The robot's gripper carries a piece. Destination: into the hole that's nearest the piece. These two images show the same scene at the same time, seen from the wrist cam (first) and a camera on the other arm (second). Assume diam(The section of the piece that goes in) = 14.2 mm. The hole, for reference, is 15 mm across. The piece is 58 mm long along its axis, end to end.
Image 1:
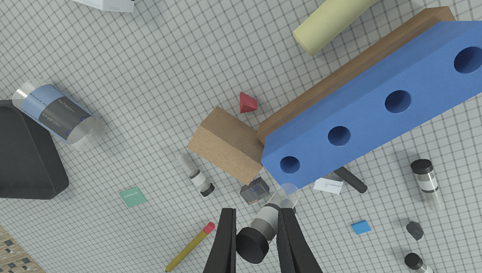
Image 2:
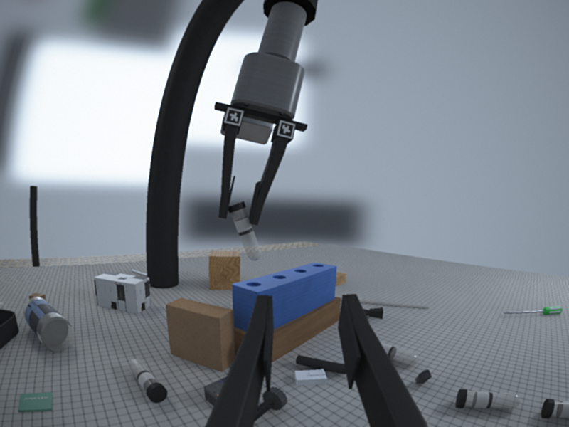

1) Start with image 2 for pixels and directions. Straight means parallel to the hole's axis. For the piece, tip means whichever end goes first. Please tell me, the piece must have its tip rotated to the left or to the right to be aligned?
To the left.

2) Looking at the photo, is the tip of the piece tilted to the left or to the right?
To the right.

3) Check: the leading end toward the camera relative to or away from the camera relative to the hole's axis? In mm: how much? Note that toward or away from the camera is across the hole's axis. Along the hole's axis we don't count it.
2.7 mm toward

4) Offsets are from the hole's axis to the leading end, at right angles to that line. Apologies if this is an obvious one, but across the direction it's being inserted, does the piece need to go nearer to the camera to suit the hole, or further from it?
further

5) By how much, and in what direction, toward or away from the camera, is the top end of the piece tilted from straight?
4° toward the camera

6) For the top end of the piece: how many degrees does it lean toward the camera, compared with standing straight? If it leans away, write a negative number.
+4°

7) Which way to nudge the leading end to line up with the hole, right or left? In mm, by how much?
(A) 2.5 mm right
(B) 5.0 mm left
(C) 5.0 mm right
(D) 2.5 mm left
D

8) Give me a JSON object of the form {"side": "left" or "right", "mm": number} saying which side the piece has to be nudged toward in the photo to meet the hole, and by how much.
{"side": "left", "mm": 2.5}
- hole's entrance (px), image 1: (289, 165)
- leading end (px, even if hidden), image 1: (292, 188)
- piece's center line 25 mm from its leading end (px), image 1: (276, 210)
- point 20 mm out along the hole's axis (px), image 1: (289, 179)
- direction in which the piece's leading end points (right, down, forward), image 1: [0.53, -0.36, 0.77]
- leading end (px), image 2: (256, 260)
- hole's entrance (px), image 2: (253, 284)
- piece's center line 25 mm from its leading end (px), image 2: (247, 236)
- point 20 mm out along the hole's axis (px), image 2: (253, 264)
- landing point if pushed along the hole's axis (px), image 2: (256, 284)
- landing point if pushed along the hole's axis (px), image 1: (292, 169)

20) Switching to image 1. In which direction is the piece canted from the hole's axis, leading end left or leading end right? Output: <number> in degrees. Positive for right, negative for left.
22
